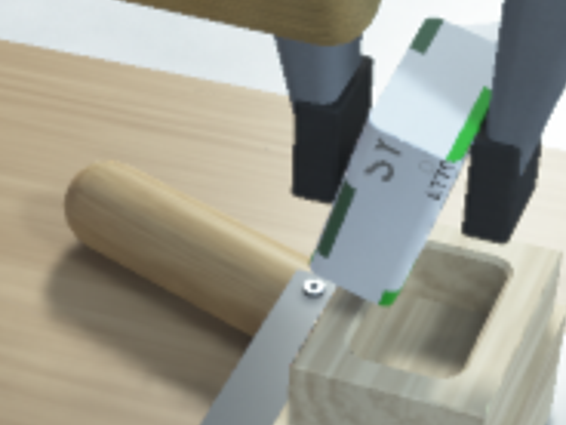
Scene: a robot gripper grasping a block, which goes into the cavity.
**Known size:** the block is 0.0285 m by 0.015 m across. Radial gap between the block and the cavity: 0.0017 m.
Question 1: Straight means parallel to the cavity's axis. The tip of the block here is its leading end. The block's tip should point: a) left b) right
b
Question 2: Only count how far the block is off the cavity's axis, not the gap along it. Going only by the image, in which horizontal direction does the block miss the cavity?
Leftward
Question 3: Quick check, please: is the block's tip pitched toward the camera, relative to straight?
No
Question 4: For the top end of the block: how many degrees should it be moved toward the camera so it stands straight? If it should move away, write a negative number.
-10°
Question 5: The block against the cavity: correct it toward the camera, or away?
toward the camera
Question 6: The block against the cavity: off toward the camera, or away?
away
